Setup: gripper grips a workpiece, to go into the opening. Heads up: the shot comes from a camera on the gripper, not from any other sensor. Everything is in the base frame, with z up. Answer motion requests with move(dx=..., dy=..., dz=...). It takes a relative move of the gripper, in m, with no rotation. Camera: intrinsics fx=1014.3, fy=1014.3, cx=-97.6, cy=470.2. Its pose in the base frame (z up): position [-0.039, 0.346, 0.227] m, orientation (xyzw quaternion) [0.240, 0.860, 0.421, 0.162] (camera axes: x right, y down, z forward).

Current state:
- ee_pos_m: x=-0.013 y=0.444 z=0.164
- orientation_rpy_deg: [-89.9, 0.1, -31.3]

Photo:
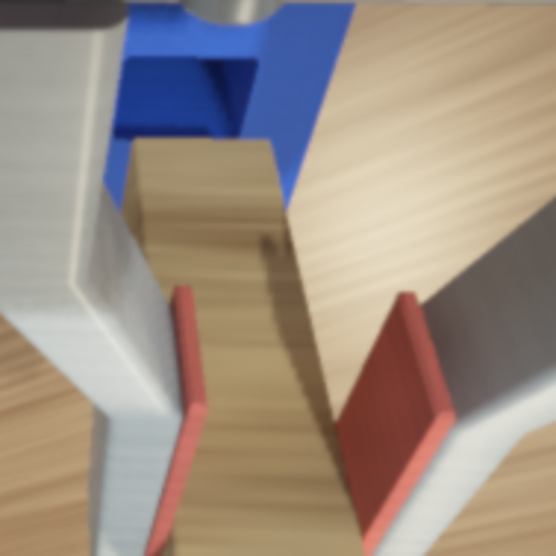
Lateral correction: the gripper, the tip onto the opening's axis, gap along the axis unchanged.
move(dx=0.000, dy=0.000, dz=0.000)
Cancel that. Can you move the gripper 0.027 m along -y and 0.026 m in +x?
move(dx=0.026, dy=-0.027, dz=0.000)
